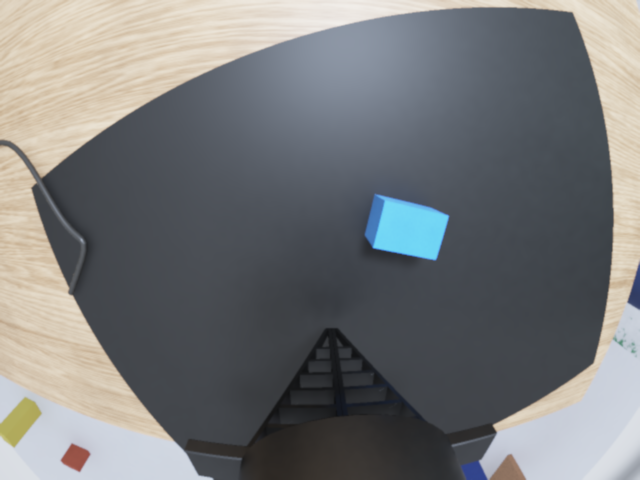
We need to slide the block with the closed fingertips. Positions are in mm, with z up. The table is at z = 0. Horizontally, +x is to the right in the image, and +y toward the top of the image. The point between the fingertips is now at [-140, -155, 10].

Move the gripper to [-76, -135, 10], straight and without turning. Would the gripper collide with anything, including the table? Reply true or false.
false
